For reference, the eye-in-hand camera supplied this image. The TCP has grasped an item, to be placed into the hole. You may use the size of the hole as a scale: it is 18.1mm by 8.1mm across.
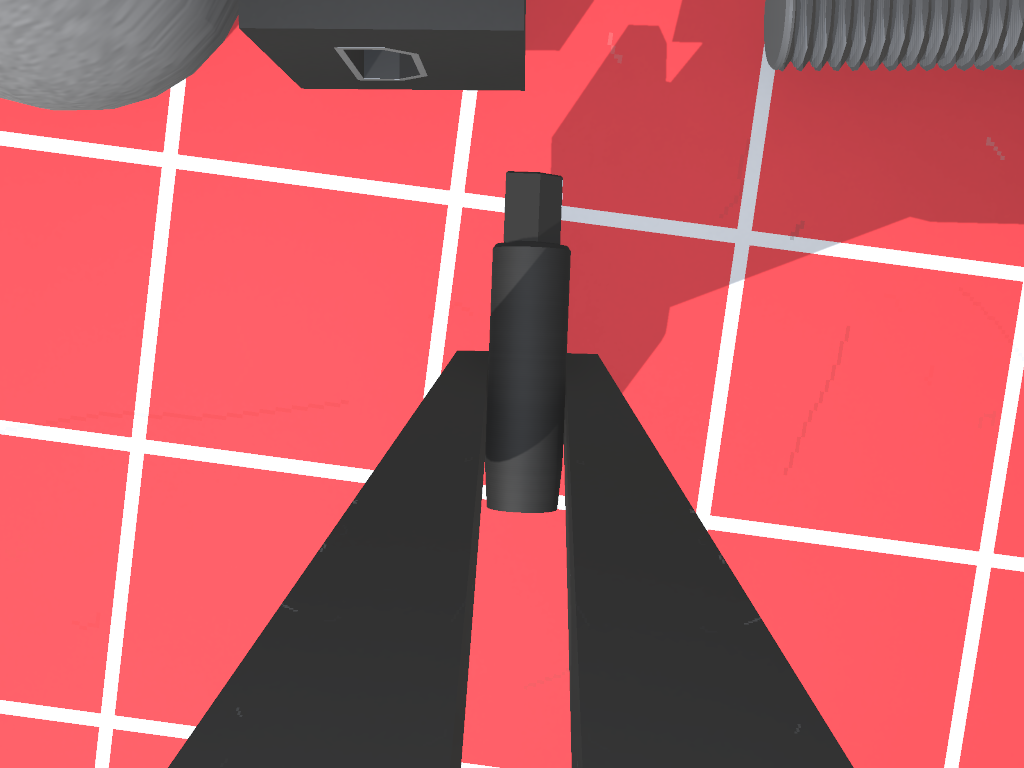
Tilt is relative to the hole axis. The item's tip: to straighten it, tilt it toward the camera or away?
Toward, by 2°.
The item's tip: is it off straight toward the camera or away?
Away, by 2°.
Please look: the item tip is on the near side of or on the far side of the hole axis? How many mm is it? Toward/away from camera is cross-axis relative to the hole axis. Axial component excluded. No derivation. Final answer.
far side, 5.2 mm
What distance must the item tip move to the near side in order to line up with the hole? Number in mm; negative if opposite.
+5.2
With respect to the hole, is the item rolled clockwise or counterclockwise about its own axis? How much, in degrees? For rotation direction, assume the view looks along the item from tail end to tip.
0°
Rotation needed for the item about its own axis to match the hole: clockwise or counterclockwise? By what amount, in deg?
0°
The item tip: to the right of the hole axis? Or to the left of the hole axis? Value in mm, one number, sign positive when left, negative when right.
-19.9
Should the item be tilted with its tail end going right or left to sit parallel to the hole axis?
right
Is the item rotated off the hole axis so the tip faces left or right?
right
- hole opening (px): (385, 65)
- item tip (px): (534, 181)
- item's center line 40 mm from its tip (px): (523, 474)
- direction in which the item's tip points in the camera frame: [0.04, -1.00, -0.04]
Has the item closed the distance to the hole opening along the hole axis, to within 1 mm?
no
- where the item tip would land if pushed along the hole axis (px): (535, 76)
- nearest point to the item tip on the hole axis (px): (384, 174)
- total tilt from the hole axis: 2°
